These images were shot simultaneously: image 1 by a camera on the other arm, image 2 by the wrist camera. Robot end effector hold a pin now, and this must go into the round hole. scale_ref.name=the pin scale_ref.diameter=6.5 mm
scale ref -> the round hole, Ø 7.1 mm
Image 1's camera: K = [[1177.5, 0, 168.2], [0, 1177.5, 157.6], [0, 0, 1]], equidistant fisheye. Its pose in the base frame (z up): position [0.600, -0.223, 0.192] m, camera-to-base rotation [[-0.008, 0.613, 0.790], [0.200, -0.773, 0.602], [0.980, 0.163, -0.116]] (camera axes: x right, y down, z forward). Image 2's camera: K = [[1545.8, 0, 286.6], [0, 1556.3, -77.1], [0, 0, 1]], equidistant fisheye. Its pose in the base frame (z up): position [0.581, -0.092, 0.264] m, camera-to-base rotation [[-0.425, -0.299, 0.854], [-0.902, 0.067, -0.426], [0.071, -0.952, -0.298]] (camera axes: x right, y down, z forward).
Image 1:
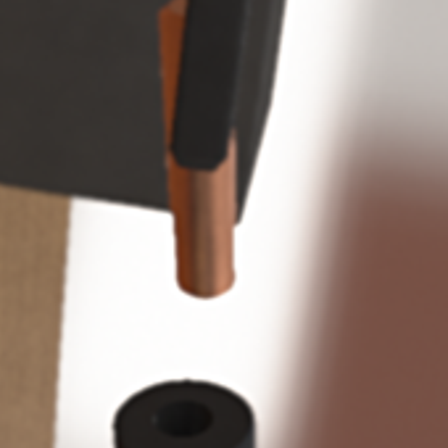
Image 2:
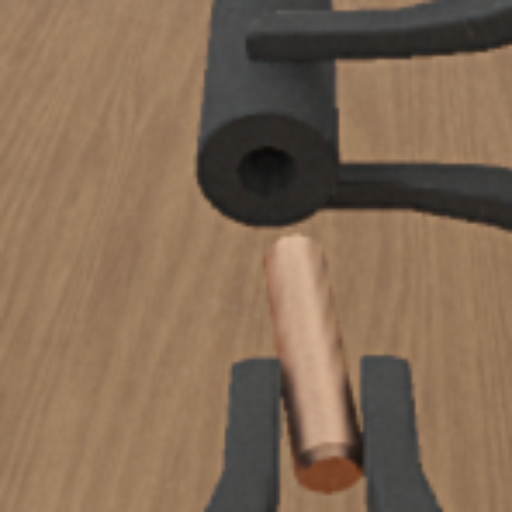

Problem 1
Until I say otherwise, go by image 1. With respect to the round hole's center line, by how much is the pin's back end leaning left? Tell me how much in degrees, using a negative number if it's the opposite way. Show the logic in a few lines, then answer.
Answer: Tip at [205, 287]
10 mm back along its center line: [202, 209]
If it were straight, that would be at [203, 203]
The difference has a component of 0.9 px left
At about 9.92 px/mm, that's 0.9 / 9.92 = 0.1 mm
Its back end leans asin(0.1 / 10) = 1° that way, so its tip points right
=> 1

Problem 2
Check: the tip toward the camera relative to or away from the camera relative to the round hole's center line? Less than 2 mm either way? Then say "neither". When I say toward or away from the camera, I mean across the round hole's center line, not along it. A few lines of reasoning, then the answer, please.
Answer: Image 1: tip at [205, 287], round hole at [183, 418]
Image 2: tip at [293, 255], round hole at [267, 172]
Let g be the gap along the axis, d the offset away from image 1's camera, and s the offset to the right in image 1
s ≈ 3.0 mm
In image 1 it looks 13.7 mm out along the axis: 0.78 g + 0.63 d - 0.01 s = 13.7
In image 2 it looks 3.0 mm across the axis (right is positive): -0.99 d - 0.14 s = 3.0
Solving: g = 20.4 mm, d = -3.5 mm
=> toward

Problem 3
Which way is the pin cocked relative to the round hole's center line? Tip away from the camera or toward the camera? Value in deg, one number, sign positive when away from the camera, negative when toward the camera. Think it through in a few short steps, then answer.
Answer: Tip at [205, 287]
10 mm back along its center line: [202, 209]
If it were straight, that would be at [203, 203]
The difference has a component of 5.0 px toward the camera
At about 4.74 px/mm, that's 5.0 / 4.74 = 1.1 mm
Its back end leans asin(1.1 / 10) = 6° that way, so its tip points away from the camera
=> 6
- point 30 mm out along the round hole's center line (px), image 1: [173, 192]
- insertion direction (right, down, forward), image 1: [0.04, 0.90, 0.44]
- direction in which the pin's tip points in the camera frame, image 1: [0.05, 0.84, 0.53]
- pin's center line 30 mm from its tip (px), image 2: [328, 455]
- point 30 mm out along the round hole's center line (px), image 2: [262, 339]
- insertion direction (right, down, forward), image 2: [0.01, -0.42, 0.91]
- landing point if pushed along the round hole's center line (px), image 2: [294, 148]
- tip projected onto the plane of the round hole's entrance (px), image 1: [209, 436]

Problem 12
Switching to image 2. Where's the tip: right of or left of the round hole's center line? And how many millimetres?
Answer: right, 3.0 mm

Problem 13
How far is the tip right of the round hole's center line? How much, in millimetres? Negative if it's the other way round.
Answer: 3.0
